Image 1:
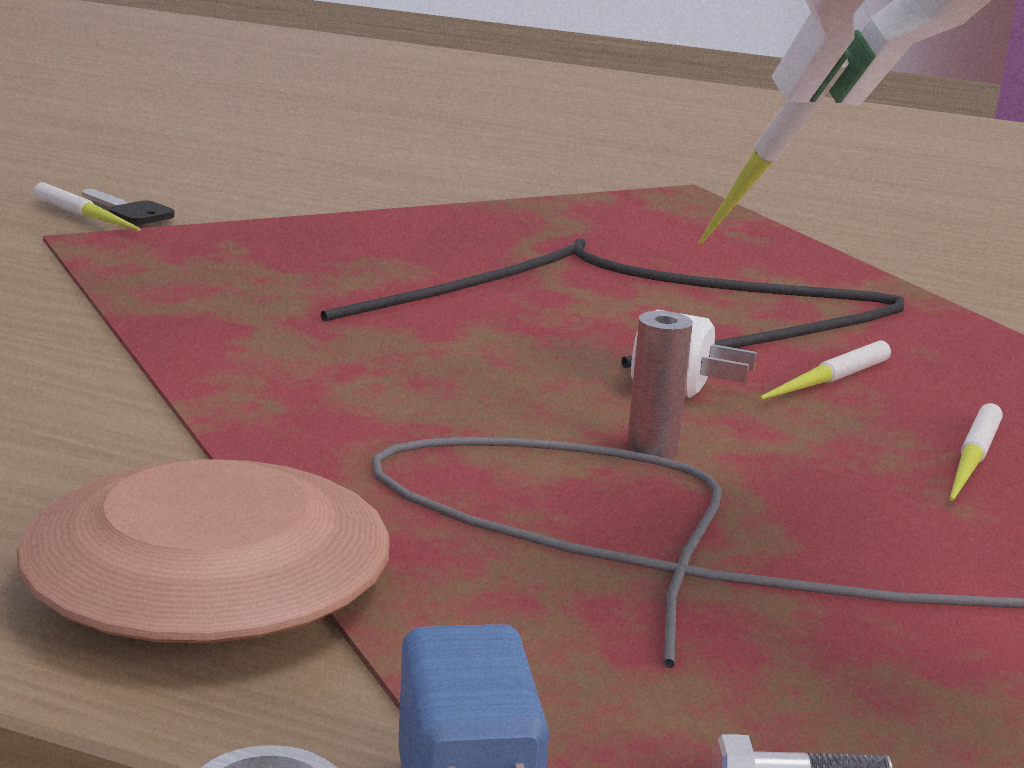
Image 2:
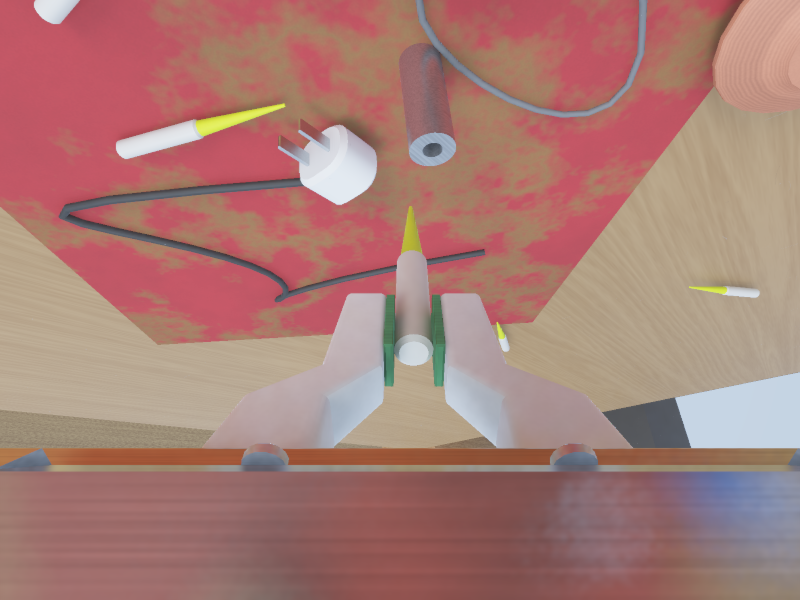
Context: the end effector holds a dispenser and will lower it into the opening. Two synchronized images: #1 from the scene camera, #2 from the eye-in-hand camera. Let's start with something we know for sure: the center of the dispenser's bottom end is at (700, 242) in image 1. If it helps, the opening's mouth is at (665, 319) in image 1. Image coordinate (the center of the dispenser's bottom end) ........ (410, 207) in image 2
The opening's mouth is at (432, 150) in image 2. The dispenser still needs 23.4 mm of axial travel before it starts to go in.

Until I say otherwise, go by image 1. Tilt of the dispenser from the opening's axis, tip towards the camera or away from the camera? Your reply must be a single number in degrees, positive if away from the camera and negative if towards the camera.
+24
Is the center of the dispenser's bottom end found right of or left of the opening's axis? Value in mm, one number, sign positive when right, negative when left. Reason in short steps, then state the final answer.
Tip at (700, 242), opening at (665, 319)
Gap along the axis ≈ 23.4 mm
Pushed straight in, it lands at (692, 316)
Its miss has a component of 25.9 px right
Scale that way ≈ 3.32 px/mm
Offset = 25.9 / 3.32 = 7.8 mm
Final answer: +7.8
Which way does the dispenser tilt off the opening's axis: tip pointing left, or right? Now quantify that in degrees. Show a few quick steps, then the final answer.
Tip at (700, 242)
50 mm back along its center line: (787, 122)
If it were straight, that would be at (719, 74)
The difference has a component of 71.9 px right
At about 3.59 px/mm, that's 71.9 / 3.59 = 20.0 mm
Its rear end leans asin(20.0 / 50) = 24° that way, so its tip points left
Final answer: left, 24°
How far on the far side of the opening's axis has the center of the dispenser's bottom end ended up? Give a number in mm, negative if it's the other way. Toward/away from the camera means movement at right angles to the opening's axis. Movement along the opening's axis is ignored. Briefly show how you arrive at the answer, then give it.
Image 1: tip at (700, 242), opening at (665, 319)
Image 2: tip at (410, 207), opening at (432, 150)
Let g be the gap along the axis, d the offset away from image 1's camera, and s the offset to the right in image 1
s ≈ 7.8 mm
In image 1 it looks 24.0 mm out along the axis: 0.94 g + 0.33 d = 24.0
In image 2 it looks -9.6 mm across the axis (right is positive): -0.74 d - 0.68 s = -9.6
Solving: g = 23.5 mm, d = 5.8 mm
Final answer: +5.8
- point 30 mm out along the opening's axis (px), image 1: (675, 223)
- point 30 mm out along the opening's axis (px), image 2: (443, 223)
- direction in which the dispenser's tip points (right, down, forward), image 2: [0.00, -0.54, 0.84]
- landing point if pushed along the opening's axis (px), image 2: (404, 151)
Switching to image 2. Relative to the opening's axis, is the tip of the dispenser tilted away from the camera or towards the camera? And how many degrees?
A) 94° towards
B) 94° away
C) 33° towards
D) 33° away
D
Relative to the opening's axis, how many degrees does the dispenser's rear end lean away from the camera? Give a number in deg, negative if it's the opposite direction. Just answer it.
-33
